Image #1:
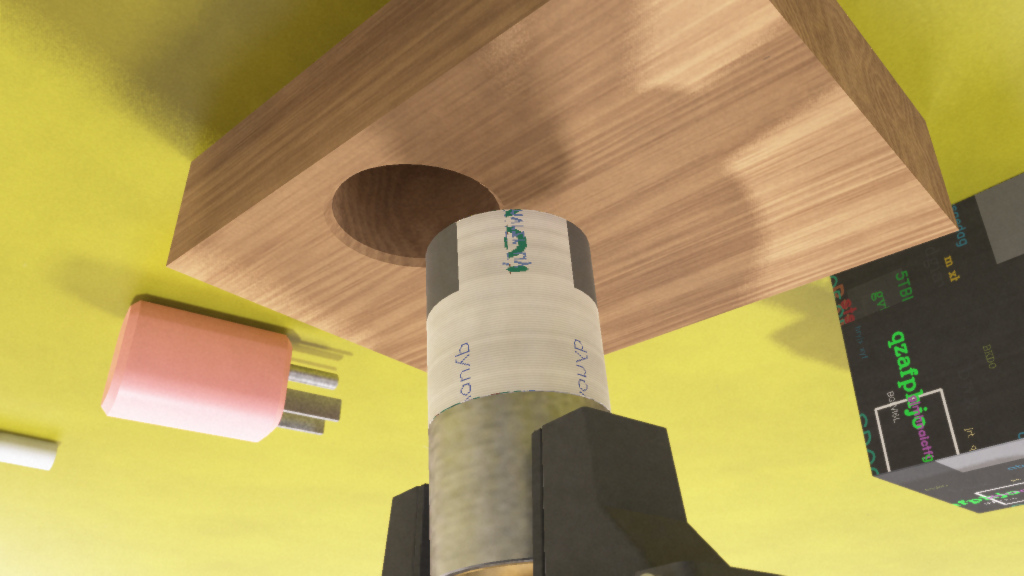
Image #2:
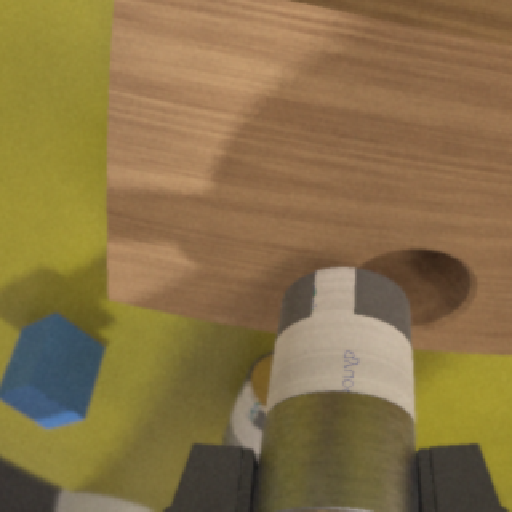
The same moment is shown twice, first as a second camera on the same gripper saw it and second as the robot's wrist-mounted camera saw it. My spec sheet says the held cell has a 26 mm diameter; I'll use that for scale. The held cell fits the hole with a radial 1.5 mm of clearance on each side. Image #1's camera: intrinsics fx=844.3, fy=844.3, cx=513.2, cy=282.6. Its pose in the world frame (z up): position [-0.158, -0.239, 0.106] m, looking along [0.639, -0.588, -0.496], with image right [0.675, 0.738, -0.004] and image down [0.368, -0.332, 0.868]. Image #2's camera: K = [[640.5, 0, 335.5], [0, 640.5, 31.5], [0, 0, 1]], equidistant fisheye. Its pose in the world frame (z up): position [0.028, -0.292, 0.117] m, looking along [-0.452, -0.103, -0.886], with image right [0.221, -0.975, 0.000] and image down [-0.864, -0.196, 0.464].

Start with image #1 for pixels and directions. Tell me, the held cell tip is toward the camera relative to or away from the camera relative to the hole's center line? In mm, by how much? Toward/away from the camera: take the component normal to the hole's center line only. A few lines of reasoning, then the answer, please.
Image #1: leading end at (507, 254), hole at (416, 220)
Image #2: leading end at (345, 309), hole at (408, 295)
Let g be the gap along the axis, d the offset away from image #1's camera, and s the offset to the right in image #1
s ≈ 15.2 mm
In image #1 it looks 4.2 mm out along the axis: 0.83 g + 0.55 d - 0.03 s = 4.2
In image #2 it looks -13.0 mm across the axis (right is positive): 0.93 d - 0.38 s = -13.0
Solving: g = 10.8 mm, d = -7.8 mm
So: 7.8 mm toward
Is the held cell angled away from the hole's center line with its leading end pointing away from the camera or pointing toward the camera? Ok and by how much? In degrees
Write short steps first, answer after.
If it were straight, the held cell would be seen about 58° from end-on
It's seen about 58° from end-on
Its tail end leans 58 - 58 = 0°
So: 0°
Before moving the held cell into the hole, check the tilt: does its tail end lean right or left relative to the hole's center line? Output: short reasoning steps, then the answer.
Leading end at (507, 254)
30 mm back along its center line: (520, 435)
If it were straight, that would be at (506, 436)
The difference has a component of 14.3 px right
At about 7.08 px/mm, that's 14.3 / 7.08 = 2.0 mm
Its tail end leans asin(2.0 / 30) = 4° that way, so its leading end points left
So: right
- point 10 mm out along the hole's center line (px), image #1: (413, 270)
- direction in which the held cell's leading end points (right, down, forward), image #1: [-0.06, -0.86, 0.50]
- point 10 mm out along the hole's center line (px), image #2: (412, 330)
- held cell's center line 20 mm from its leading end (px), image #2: (341, 389)
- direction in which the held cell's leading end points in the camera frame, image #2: [0.05, -0.42, 0.91]
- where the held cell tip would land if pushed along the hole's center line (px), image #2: (344, 270)
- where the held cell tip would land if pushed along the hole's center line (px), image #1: (508, 198)
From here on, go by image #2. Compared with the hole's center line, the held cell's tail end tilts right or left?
left
